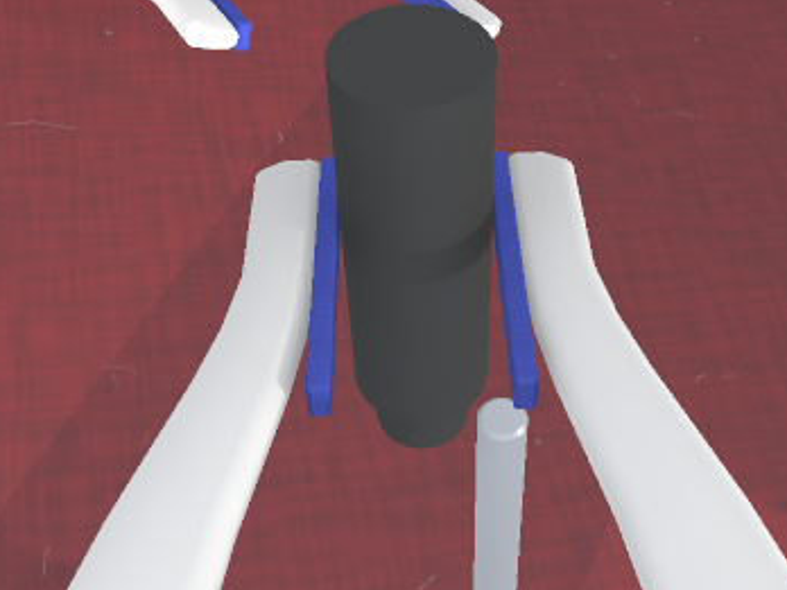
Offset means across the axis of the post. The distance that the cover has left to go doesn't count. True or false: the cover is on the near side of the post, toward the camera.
True
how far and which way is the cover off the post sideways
10.5 mm left
